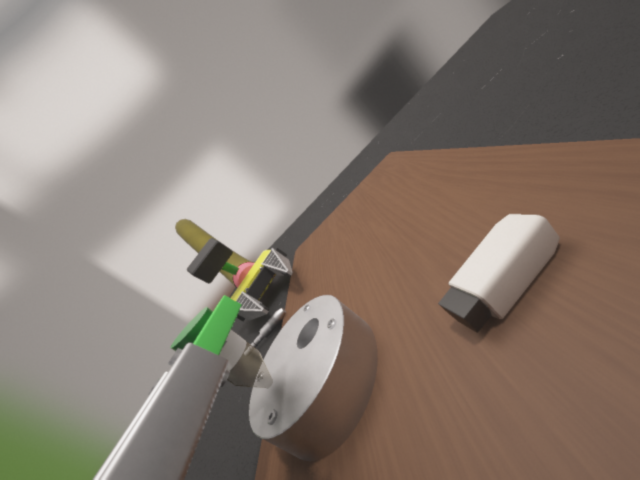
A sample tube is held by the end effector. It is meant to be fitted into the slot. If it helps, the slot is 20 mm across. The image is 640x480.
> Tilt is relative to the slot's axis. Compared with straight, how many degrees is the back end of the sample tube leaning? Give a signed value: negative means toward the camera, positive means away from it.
-3.3°
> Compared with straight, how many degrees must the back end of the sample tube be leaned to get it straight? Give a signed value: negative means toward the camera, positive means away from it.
+3.3°
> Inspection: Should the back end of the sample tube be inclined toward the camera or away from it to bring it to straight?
The back end should be inclined 3.3° away from the camera.
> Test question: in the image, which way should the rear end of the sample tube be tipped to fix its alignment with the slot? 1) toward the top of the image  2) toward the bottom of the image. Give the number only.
2
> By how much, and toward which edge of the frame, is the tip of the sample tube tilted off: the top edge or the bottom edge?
3.7° toward the bottom edge
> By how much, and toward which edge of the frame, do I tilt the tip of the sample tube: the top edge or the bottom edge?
3.7° toward the top edge
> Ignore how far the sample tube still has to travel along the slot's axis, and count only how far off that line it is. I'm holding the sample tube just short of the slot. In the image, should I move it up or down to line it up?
up
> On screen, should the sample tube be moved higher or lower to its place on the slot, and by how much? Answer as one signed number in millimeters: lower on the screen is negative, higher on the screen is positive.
+33 mm
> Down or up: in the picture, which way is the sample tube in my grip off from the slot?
down
